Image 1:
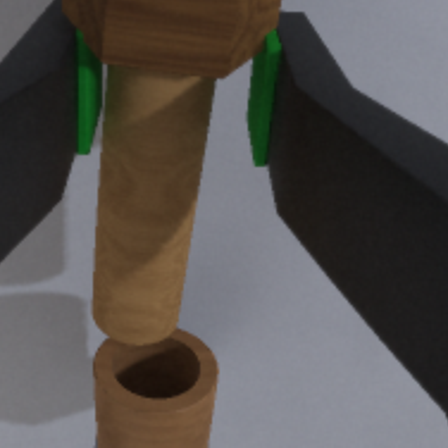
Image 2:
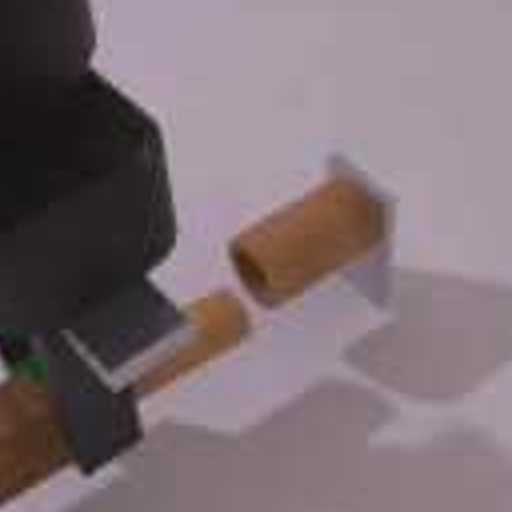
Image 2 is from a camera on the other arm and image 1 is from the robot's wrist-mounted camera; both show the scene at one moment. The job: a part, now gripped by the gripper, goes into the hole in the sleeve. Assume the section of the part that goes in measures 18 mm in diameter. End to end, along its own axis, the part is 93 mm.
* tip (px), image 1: [135, 313]
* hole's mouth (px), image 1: [156, 365]
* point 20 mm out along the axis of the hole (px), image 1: [159, 304]
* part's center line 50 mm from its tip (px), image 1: [156, 116]
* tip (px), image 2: [235, 312]
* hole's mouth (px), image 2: [252, 274]
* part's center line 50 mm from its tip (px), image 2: [96, 390]
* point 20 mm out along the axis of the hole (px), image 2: [199, 306]
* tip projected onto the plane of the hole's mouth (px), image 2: [262, 295]
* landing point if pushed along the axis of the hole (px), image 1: [134, 344]
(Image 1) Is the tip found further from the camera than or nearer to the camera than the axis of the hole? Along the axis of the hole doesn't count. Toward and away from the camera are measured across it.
further
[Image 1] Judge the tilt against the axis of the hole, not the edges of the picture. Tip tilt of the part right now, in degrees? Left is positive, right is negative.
+3°
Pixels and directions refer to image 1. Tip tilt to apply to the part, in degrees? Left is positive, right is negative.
-3°
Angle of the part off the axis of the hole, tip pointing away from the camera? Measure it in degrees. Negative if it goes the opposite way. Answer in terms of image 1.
1
